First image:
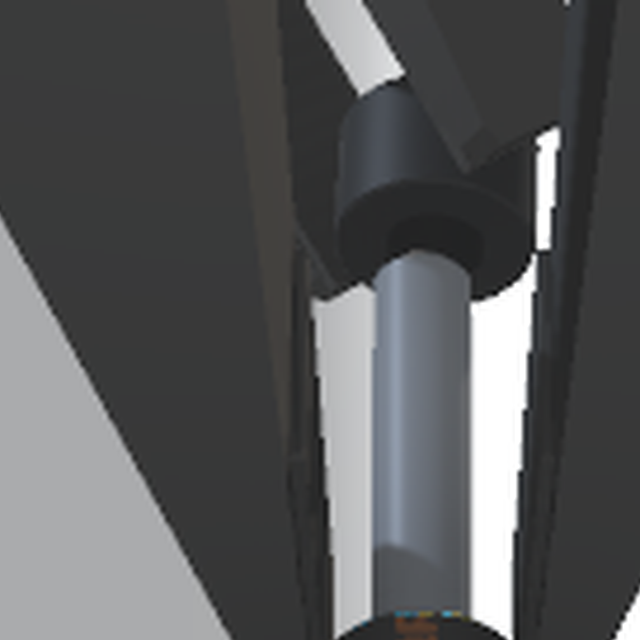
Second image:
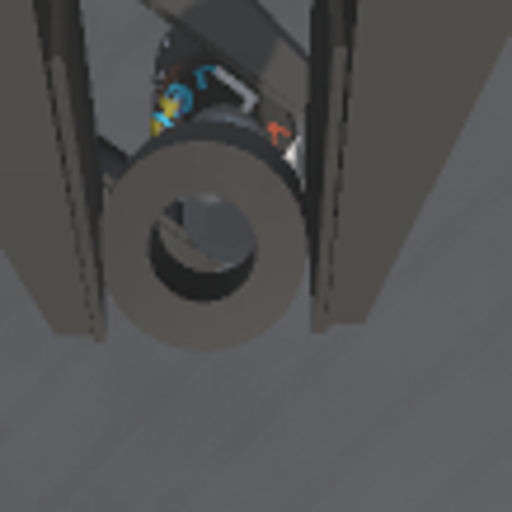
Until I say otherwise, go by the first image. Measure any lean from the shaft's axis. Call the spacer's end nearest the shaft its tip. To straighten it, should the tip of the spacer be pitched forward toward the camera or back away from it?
The tip should be pitched forward toward the camera.
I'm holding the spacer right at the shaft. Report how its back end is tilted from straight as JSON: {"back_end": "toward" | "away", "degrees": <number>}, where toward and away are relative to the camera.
{"back_end": "toward", "degrees": 3}
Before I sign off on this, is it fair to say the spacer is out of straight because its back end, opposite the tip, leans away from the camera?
No
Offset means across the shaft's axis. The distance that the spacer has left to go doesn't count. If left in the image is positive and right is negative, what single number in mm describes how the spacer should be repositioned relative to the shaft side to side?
+1 mm
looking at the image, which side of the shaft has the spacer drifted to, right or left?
right
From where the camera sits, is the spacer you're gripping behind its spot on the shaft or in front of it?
In front
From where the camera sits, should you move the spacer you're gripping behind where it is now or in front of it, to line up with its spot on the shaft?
Behind
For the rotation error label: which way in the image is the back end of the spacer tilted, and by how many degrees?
Right, 3°
